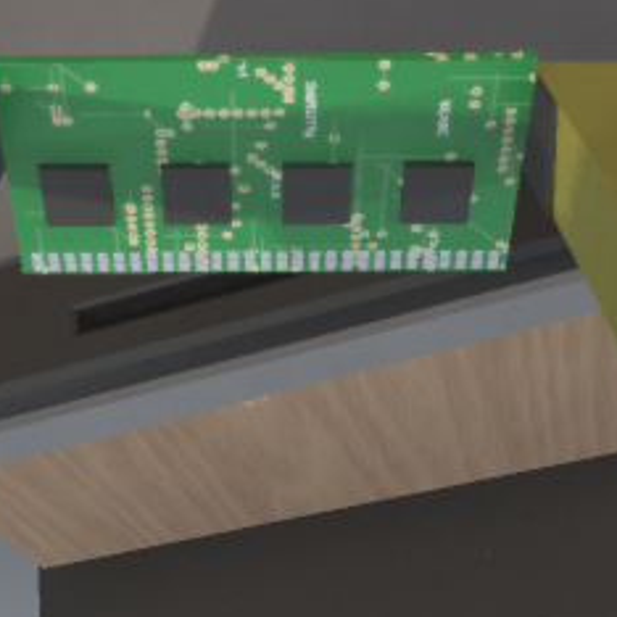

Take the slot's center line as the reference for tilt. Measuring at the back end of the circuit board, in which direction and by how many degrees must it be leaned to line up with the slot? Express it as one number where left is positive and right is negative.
+17°

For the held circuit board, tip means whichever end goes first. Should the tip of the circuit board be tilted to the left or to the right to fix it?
The tip should be tilted to the right.

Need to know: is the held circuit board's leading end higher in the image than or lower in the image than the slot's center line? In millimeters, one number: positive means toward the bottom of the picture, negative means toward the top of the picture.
5.7

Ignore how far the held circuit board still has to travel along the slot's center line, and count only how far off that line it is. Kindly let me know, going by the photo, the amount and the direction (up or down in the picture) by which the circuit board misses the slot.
Down, 5.7 mm

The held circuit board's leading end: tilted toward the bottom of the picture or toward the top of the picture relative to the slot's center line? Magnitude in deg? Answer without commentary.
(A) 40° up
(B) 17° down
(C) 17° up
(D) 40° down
B

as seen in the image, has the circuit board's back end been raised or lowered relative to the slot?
it's been raised.

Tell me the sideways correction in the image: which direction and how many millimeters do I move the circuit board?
Left, 1.1 mm

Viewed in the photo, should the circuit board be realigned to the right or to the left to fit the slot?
Left

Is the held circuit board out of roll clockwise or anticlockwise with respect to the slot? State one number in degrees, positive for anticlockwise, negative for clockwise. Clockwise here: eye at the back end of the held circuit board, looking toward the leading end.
-5

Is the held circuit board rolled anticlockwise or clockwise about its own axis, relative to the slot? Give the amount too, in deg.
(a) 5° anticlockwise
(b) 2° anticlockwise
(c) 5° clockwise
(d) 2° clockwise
c
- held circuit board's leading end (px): (264, 267)
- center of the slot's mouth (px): (285, 263)
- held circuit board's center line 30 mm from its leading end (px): (262, 93)
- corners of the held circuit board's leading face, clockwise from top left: (32, 263), (495, 260), (496, 270), (31, 274)
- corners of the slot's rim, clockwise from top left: (74, 308), (503, 191), (510, 214), (75, 332)
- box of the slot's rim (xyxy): [74, 191, 510, 332]
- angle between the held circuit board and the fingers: 64°
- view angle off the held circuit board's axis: 39°
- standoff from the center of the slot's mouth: 12.8 mm
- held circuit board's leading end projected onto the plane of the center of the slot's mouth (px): (293, 303)
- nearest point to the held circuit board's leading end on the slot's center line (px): (255, 225)
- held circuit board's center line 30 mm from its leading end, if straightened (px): (178, 164)
